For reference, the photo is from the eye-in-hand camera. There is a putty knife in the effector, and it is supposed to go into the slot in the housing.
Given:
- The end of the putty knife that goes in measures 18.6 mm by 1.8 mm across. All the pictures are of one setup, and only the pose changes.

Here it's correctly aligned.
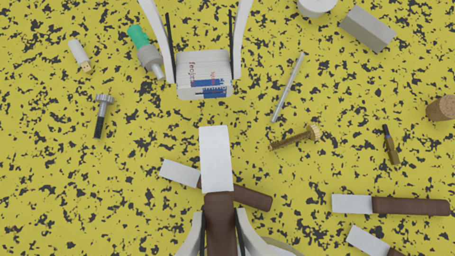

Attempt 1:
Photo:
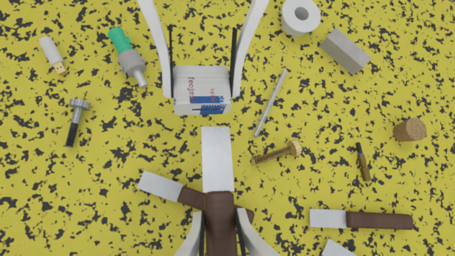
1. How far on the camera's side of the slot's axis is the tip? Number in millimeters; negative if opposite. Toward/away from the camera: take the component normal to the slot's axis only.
-3
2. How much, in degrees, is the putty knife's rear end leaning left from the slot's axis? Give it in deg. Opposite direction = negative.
1.5
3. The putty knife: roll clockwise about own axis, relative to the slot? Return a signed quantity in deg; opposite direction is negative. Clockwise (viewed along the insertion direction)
0.7
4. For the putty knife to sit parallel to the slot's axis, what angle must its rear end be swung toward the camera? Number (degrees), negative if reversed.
-2.0
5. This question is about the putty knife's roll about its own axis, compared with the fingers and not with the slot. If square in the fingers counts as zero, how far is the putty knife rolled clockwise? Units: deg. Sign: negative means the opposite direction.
8.9
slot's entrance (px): (208, 110)
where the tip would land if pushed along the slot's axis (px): (214, 111)

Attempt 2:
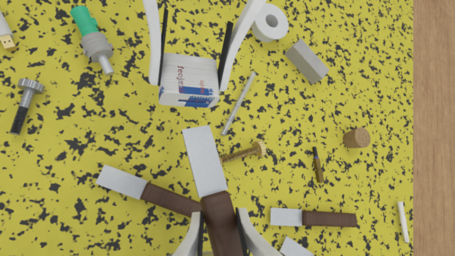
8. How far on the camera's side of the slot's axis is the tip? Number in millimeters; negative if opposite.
-3
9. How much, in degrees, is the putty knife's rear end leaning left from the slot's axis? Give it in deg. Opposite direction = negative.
-11.5
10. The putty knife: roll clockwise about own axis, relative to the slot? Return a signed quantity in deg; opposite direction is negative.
1.4
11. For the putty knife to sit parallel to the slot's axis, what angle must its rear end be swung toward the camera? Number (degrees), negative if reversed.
3.8
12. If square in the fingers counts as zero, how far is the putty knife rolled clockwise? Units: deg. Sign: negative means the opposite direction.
22.2
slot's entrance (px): (194, 102)
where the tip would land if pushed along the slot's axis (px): (194, 103)

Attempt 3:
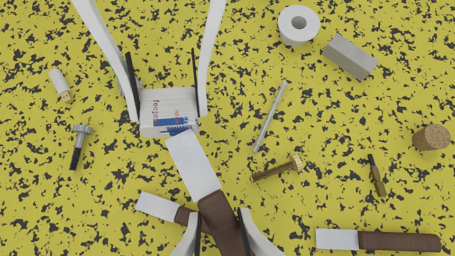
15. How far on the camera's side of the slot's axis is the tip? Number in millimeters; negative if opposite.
5
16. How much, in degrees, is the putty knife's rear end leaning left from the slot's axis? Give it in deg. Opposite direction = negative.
-24.0
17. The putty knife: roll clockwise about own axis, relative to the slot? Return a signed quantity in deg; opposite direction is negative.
0.0
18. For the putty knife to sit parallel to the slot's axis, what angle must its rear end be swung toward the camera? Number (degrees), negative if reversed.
2.7
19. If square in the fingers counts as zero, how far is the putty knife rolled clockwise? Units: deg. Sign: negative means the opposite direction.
1.3
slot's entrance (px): (176, 131)
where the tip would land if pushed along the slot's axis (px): (177, 129)

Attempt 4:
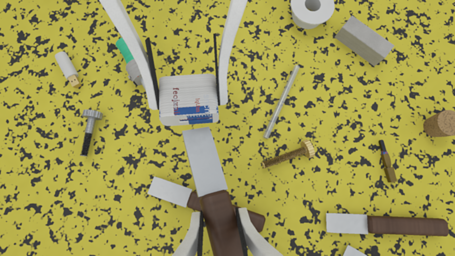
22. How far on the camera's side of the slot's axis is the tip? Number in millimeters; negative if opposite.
-3
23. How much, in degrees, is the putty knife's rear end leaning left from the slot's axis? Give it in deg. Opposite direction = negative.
-11.5
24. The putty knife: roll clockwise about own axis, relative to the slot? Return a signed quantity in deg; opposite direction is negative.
18.6
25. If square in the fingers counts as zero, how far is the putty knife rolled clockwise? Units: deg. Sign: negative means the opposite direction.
18.6
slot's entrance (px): (195, 120)
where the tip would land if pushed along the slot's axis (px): (195, 121)

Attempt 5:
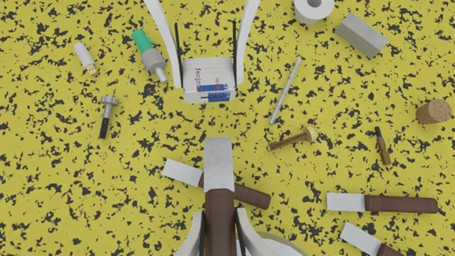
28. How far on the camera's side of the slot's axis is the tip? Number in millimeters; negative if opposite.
-6
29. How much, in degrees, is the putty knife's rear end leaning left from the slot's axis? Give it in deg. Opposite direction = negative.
2.4
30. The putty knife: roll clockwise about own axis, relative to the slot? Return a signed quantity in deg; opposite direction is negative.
-1.0
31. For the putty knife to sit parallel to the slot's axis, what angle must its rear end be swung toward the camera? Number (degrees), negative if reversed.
-20.2
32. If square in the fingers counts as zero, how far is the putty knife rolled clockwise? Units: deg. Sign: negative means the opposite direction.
0.5
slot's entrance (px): (215, 97)
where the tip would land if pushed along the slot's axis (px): (214, 101)

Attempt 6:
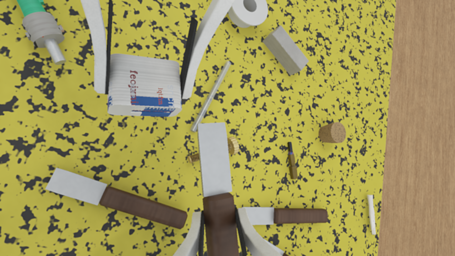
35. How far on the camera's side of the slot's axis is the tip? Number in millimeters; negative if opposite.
-11
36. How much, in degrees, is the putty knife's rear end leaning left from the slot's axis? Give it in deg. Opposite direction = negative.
-1.5
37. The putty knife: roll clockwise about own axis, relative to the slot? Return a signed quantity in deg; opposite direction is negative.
3.6
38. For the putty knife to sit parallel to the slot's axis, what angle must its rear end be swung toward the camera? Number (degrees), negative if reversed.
8.5
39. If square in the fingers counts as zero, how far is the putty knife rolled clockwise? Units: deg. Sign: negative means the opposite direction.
28.2
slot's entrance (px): (151, 112)
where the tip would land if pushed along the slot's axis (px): (210, 114)

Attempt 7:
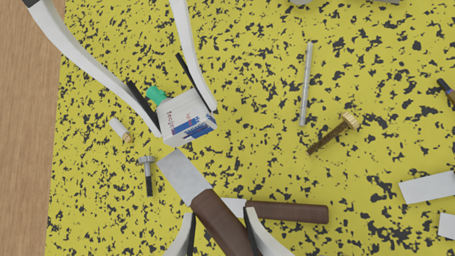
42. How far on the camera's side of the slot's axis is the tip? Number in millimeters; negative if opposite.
-12
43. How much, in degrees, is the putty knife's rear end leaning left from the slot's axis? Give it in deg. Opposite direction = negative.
-20.7
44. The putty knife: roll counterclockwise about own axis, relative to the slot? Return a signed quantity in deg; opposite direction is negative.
-22.8
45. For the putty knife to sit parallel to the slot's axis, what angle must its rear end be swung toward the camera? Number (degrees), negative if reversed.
-16.8
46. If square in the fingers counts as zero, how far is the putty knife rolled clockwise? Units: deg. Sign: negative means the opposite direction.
-7.9
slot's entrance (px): (196, 133)
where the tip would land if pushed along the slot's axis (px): (165, 148)
